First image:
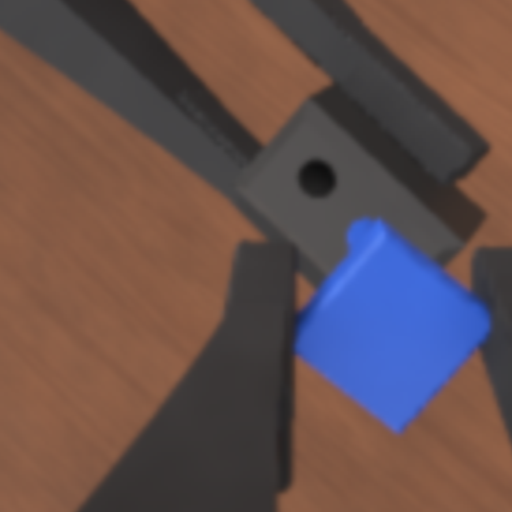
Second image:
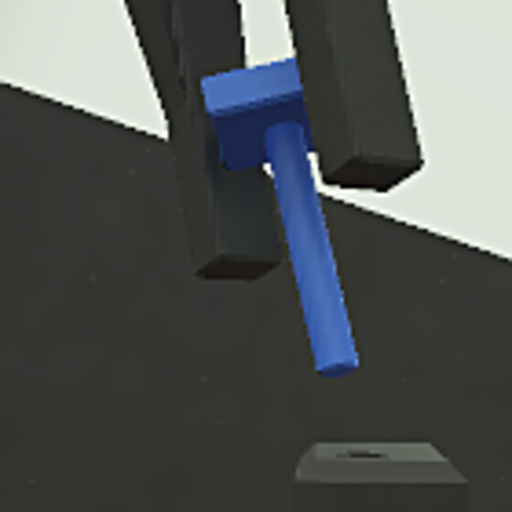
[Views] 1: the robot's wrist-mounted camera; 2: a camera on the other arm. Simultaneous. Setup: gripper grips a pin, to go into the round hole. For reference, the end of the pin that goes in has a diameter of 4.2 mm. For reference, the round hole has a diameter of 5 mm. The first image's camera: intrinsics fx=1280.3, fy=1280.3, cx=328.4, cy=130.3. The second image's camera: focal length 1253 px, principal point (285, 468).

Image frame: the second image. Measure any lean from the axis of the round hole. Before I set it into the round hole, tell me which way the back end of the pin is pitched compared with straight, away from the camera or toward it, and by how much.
Away from the camera by 16°
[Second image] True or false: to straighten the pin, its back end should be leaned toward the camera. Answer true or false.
true
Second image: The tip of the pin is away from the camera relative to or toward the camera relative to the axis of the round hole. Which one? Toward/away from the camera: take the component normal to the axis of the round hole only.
away
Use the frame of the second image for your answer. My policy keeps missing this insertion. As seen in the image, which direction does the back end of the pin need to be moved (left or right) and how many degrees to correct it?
Right, 13 degrees
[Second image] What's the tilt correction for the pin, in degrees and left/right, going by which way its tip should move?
13° left
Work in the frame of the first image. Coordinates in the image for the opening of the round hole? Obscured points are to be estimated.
(317, 179)
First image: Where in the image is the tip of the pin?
(365, 235)
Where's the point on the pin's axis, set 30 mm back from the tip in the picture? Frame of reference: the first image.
(390, 329)
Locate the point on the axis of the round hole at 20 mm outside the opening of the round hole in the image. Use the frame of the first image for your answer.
(258, 222)
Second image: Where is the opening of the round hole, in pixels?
(361, 454)
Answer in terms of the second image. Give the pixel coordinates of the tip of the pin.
(339, 371)
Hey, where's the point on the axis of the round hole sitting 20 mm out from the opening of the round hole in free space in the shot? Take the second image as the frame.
(364, 241)
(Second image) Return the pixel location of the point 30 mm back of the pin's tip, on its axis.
(276, 106)
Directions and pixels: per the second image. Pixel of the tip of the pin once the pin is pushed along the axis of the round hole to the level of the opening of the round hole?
(338, 447)
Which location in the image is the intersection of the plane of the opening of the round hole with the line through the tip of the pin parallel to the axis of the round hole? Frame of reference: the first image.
(383, 218)
